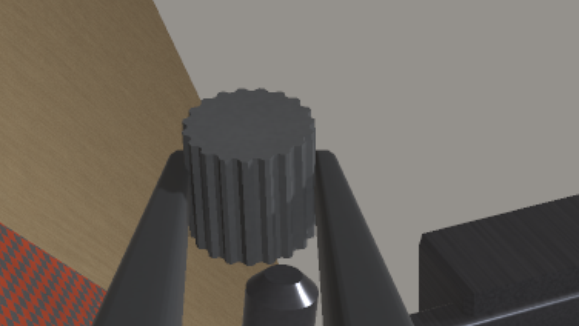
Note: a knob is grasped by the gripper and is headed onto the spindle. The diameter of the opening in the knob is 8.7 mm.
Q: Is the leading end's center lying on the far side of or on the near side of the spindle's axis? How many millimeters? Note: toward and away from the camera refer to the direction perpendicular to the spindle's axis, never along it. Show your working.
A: Leading end at (253, 225), spindle at (283, 274)
Gap along the axis ≈ 5.6 mm
Pushed straight on, it lands at (249, 267)
Its miss has a component of 3.4 px to the far side
Scale that way ≈ 4.73 px/mm
Offset = 3.4 / 4.73 = 0.7 mm
=> 0.7 mm to the far side

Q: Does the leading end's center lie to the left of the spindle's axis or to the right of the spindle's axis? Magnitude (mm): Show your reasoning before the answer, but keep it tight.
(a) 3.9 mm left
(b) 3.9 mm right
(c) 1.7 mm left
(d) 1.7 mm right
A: Leading end at (253, 225), spindle at (283, 274)
Gap along the axis ≈ 5.6 mm
Pushed straight on, it lands at (249, 267)
Its miss has a component of 34.8 px left
Scale that way ≈ 8.85 px/mm
Offset = 34.8 / 8.85 = 3.9 mm
=> a

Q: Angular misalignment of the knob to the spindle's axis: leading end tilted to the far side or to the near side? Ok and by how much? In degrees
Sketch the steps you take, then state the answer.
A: Leading end at (253, 225)
10 mm back along its center line: (249, 152)
If it were straight, that would be at (260, 146)
The difference has a component of 5.6 px to the near side
At about 4.28 px/mm, that's 5.6 / 4.28 = 1.3 mm
Its back end leans asin(1.3 / 10) = 7° that way, so its leading end points to the far side
=> 7° to the far side

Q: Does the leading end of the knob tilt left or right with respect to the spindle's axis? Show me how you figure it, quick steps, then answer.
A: Leading end at (253, 225)
10 mm back along its center line: (249, 152)
If it were straight, that would be at (260, 146)
The difference has a component of 9.7 px left
At about 9.29 px/mm, that's 9.7 / 9.29 = 1.0 mm
Its back end leans asin(1.0 / 10) = 6° that way, so its leading end points right
=> right
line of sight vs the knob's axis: 52°
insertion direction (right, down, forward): [-0.08, 0.87, 0.48]
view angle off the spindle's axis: 58°
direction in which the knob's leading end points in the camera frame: [0.04, 0.81, 0.59]
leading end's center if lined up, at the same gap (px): (287, 232)
